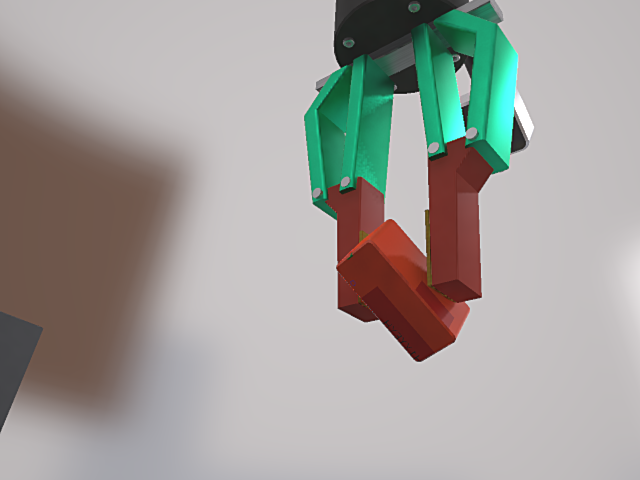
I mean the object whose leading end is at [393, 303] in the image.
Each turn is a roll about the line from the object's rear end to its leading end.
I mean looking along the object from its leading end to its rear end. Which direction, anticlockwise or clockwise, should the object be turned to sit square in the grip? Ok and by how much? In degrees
Clockwise, 19°
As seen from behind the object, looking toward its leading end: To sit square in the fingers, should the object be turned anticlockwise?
Yes
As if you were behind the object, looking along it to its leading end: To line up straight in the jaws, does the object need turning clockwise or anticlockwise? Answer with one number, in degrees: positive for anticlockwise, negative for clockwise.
+19
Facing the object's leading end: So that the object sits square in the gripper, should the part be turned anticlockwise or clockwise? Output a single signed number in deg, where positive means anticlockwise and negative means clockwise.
-19
